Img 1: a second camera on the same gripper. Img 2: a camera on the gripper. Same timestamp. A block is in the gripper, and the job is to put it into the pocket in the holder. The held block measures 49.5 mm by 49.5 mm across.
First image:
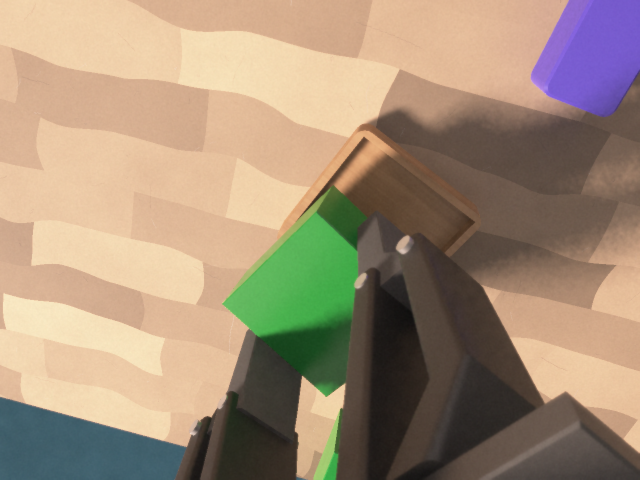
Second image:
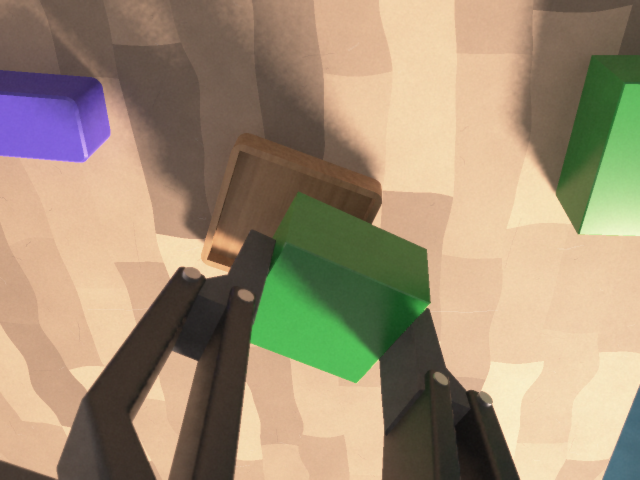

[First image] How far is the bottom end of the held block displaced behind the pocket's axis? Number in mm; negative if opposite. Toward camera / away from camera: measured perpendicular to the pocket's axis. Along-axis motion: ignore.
16
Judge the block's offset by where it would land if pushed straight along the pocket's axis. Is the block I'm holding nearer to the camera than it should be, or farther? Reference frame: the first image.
It's farther than it should be.
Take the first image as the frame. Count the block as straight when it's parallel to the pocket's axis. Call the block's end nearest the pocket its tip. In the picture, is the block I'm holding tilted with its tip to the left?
No
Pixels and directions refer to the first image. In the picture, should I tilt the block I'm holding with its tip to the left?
Yes
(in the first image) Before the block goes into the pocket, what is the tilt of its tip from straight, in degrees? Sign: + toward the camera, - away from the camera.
-2°
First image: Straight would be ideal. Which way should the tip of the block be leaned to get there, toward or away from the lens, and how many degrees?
Toward the lens, 2°
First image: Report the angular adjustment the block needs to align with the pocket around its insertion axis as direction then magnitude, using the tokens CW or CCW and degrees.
CCW 6
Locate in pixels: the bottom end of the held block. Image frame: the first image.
(337, 274)
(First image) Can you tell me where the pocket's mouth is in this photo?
(375, 230)
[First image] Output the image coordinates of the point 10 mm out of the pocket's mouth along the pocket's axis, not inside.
(374, 242)
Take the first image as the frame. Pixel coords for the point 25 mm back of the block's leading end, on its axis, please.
(322, 308)
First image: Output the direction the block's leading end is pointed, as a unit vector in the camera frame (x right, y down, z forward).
[0.21, -0.39, 0.89]
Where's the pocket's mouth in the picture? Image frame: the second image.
(286, 231)
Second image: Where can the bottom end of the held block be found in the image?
(332, 266)
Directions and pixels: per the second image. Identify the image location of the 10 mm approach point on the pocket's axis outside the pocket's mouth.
(283, 246)
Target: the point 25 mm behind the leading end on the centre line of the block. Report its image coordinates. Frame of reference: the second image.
(325, 317)
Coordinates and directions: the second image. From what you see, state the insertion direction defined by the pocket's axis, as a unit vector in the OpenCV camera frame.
[0.08, -0.56, 0.82]
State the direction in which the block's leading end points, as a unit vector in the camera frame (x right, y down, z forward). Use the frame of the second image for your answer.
[0.11, -0.63, 0.77]
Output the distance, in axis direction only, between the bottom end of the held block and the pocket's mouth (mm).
9 mm
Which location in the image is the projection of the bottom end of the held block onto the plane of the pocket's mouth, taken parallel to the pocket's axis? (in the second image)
(333, 252)
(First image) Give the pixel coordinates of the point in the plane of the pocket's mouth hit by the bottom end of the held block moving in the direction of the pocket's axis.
(339, 262)
